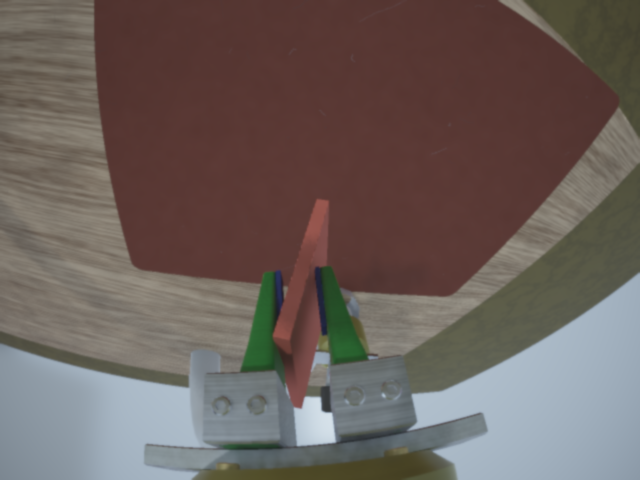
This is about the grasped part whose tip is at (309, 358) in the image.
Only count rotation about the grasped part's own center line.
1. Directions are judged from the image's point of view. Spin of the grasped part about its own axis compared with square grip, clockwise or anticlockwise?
Clockwise
